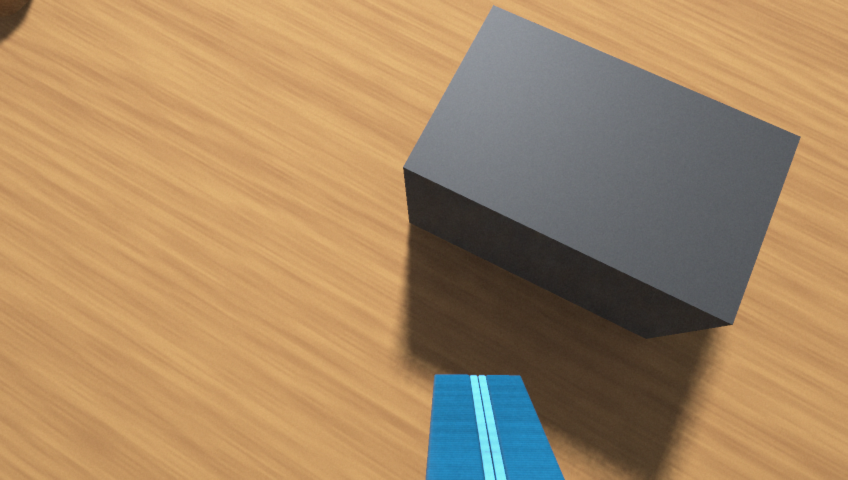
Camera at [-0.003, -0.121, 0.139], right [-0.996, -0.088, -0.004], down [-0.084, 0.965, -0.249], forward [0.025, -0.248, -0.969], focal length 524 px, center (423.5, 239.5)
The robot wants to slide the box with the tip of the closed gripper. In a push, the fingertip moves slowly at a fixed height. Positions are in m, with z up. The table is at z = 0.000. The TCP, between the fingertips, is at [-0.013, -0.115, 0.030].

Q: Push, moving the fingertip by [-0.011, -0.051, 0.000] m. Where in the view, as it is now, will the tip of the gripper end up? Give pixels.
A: [538, 176]

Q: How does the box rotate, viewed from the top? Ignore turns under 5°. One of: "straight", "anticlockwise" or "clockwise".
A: clockwise
